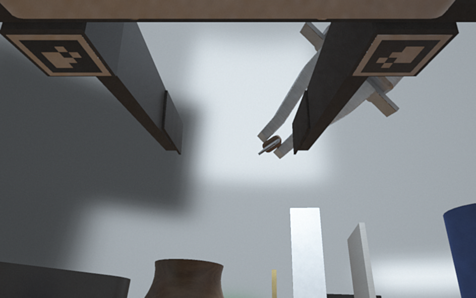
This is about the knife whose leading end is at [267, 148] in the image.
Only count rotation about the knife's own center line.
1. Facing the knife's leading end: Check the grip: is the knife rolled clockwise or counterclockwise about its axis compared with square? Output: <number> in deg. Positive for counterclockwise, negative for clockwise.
-11
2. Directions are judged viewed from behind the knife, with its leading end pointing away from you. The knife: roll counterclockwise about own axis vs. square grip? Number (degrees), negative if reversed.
11
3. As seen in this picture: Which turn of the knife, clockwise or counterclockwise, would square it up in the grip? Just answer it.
Counterclockwise
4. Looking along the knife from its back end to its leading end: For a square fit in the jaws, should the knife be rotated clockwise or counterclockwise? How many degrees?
Clockwise, 11°
